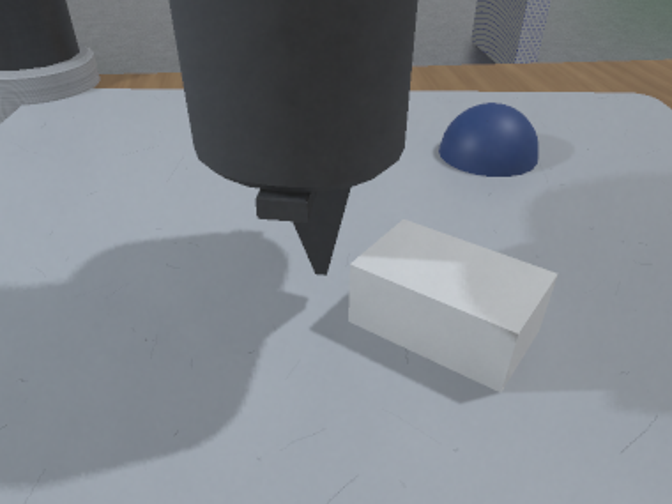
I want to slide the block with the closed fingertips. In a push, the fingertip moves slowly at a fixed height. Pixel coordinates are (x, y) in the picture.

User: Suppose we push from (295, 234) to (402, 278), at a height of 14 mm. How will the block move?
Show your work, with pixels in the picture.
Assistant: In the picture, it goes mostly right.
The center of mass is at (448, 298).
The push's line passes through the center of mass.
Pushing right, through the center of mass, slides it with almost no turn.
Answer: It slides along with almost no turn.
